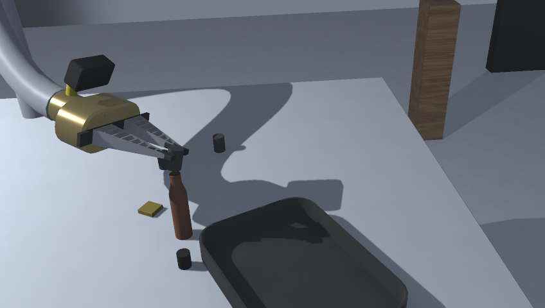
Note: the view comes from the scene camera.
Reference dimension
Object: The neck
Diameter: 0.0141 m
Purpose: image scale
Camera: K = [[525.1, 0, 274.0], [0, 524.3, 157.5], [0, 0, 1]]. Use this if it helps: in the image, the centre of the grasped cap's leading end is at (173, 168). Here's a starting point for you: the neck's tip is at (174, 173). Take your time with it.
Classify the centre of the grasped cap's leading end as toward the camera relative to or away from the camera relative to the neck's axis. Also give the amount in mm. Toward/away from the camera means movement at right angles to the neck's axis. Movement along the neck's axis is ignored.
Hard to tell from this view: probably between 2 mm toward and 9 mm away. A closer look or another angle would help.
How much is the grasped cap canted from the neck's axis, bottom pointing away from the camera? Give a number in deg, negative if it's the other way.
-3
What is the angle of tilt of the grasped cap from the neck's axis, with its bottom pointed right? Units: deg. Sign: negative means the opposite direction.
-15
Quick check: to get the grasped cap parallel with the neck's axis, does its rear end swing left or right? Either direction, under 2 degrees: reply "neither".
left
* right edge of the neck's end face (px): (180, 172)
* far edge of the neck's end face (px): (174, 170)
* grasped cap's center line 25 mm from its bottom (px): (175, 149)
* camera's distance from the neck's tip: 66.6 cm
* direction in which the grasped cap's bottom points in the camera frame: [-0.20, 0.90, 0.39]
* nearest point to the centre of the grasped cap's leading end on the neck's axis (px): (174, 168)
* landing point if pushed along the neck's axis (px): (174, 173)
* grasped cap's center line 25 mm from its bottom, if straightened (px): (170, 150)
